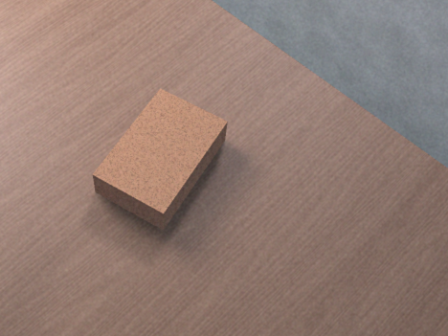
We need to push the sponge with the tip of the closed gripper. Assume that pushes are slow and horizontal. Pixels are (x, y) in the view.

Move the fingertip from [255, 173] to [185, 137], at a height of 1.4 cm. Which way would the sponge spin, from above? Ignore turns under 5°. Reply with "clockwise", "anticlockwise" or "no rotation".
anticlockwise

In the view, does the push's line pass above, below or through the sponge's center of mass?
Above it

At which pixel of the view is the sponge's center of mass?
[161, 156]
